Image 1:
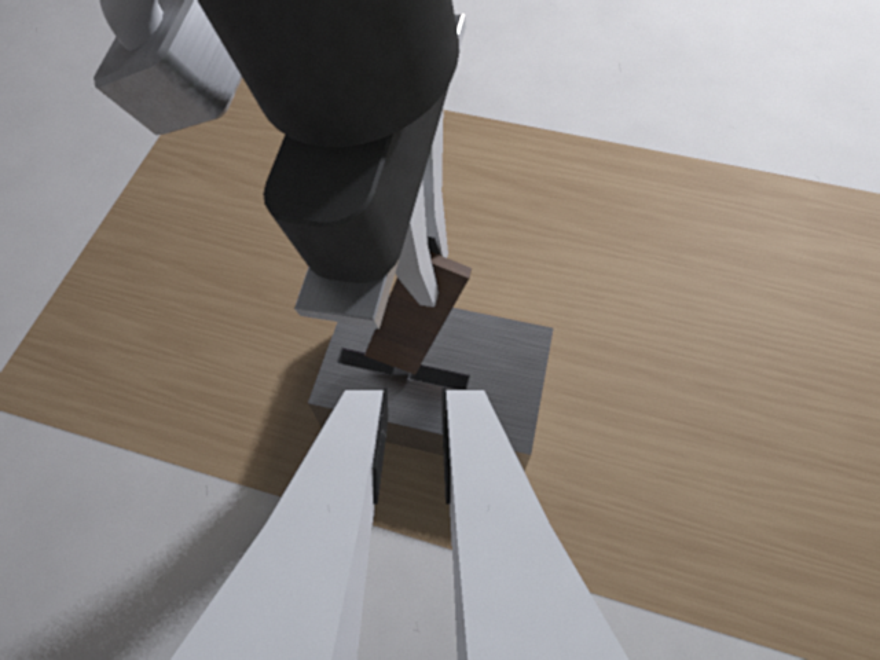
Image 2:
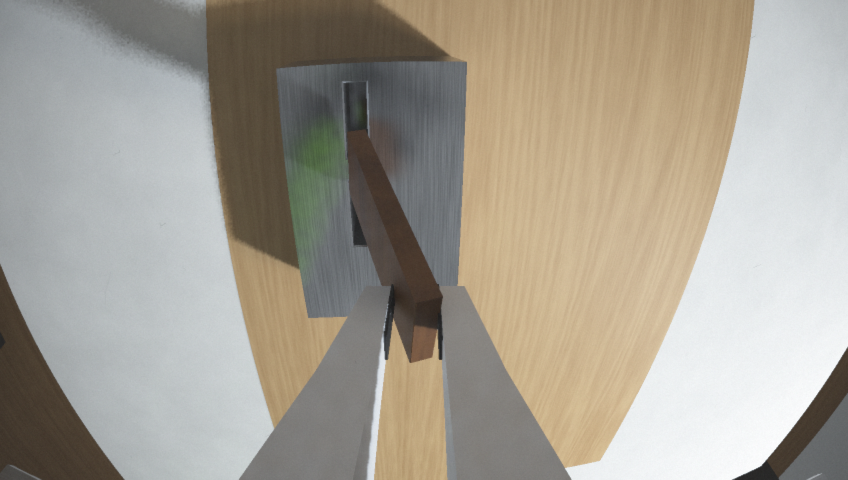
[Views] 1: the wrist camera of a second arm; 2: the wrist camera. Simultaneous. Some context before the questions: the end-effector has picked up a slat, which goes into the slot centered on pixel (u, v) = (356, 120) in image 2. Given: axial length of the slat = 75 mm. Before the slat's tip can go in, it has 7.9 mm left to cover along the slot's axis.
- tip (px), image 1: (391,360)
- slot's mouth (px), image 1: (366,361)
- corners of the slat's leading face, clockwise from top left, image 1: (367,345), (417,364), (415,375), (363,355)
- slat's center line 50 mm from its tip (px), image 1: (422,298)
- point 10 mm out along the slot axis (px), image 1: (364,352)
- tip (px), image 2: (356,162)
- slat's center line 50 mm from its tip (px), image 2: (395,261)
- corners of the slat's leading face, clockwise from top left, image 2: (346,131), (365,129), (366,190), (349,192)
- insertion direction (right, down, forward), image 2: [-0.11, -0.47, 0.88]
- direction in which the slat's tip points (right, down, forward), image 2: [-0.33, -0.68, 0.66]
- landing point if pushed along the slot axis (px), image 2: (357,156)
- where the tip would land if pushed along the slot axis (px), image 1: (392,367)

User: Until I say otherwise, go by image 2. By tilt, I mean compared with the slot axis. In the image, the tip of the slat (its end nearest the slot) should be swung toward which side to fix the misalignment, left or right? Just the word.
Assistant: right

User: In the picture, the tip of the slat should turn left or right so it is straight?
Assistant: right

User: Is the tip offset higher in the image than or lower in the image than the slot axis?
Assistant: lower

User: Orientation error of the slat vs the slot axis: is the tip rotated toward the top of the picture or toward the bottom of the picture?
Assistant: up

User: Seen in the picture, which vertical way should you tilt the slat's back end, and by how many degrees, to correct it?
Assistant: Up, 17°

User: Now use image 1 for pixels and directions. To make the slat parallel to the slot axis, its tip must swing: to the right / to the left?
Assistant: right

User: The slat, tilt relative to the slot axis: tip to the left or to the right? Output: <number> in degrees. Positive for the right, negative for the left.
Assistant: -21

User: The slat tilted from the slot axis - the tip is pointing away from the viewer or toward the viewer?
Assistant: toward
